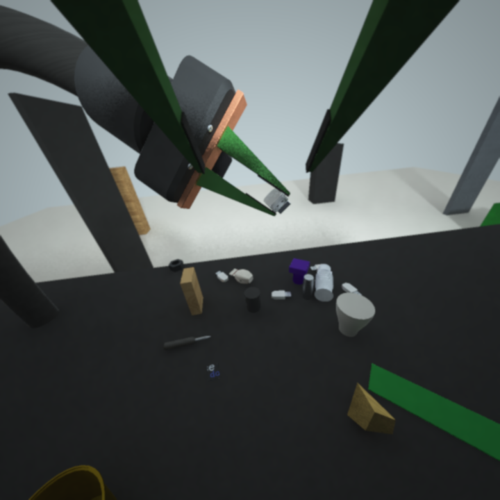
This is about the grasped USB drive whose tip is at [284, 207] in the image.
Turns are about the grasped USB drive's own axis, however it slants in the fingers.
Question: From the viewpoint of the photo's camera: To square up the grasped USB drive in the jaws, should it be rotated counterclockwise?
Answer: yes
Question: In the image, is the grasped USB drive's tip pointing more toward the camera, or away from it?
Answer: toward
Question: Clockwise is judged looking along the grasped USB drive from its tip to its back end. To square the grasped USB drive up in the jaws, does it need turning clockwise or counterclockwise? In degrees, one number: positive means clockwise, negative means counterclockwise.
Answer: -9
